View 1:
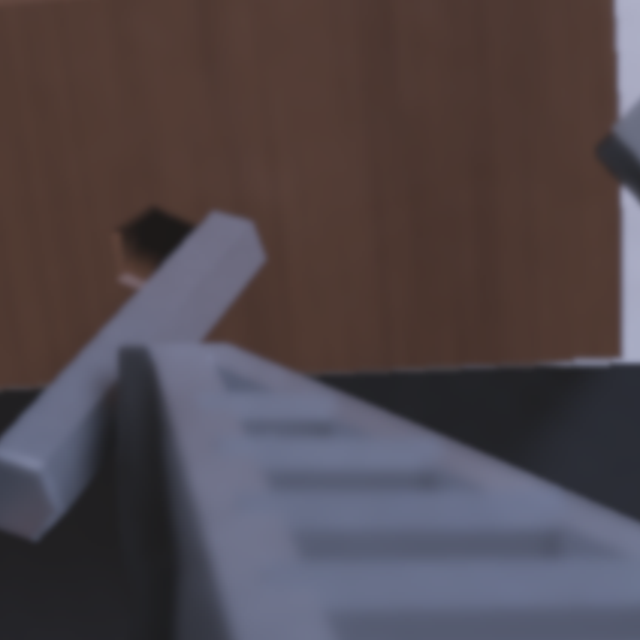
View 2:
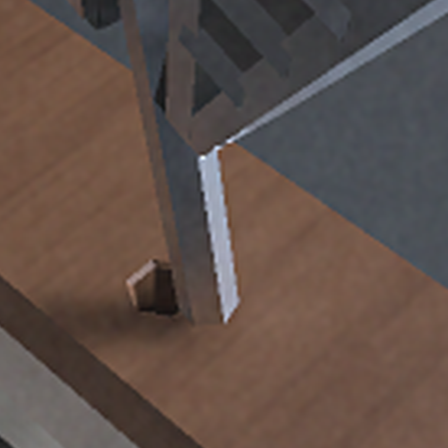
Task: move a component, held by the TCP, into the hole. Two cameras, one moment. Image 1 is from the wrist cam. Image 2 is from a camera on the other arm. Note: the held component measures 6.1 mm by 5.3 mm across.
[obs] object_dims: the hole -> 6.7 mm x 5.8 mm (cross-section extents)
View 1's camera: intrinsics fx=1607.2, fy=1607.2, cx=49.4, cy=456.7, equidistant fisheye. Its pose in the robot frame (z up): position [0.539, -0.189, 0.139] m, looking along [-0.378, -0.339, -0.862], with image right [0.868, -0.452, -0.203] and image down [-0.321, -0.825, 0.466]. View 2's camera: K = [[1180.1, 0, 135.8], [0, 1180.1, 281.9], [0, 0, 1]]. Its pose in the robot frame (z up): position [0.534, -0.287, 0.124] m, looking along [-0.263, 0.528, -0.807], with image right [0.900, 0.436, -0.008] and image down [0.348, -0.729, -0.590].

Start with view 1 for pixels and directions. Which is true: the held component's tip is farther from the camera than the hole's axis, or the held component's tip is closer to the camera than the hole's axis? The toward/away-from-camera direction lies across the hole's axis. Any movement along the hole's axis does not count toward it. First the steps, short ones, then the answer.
View 1: tip at (229, 246), hole at (158, 253)
View 2: tip at (209, 307), hole at (163, 288)
Let g be the gap along the axis, d the offset away from view 1's camera, and s the offset to the right in view 1
s ≈ 4.9 mm
In view 1 it looks -2.5 mm out along the axis: 0.38 g + 0.92 d - 0.05 s = -2.5
In view 2 it looks -1.9 mm out along the axis: 0.59 g - 0.31 d - 0.75 s = -1.9
Solving: g = 1.4 mm, d = -3.0 mm
Answer: closer
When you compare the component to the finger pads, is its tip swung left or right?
right
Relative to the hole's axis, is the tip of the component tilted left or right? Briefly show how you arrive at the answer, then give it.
Tip at (229, 246)
30 mm back along its center line: (74, 425)
If it were straight, that would be at (176, 424)
The difference has a component of 95.8 px left
At about 16.88 px/mm, that's 95.8 / 16.88 = 5.7 mm
Its rear end leans asin(5.7 / 30) = 11° that way, so its tip points right
Answer: right
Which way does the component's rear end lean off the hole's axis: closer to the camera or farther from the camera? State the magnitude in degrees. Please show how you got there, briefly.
Tip at (229, 246)
30 mm back along its center line: (74, 425)
If it were straight, that would be at (176, 424)
The difference has a component of 39.5 px farther from the camera
At about 14.85 px/mm, that's 39.5 / 14.85 = 2.7 mm
Its rear end leans asin(2.7 / 30) = 5° that way, so its tip points closer to the camera
Answer: 5° farther
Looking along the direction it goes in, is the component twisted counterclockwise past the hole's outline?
Yes.
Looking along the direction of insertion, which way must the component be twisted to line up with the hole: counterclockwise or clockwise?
clockwise
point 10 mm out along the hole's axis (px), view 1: (138, 302)
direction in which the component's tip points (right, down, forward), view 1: [0.40, -0.47, 0.79]
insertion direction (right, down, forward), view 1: [0.20, -0.47, 0.86]
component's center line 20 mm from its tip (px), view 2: (183, 155)
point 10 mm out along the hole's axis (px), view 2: (164, 228)
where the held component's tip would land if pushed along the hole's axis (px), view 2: (208, 316)
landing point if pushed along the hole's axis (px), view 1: (231, 239)
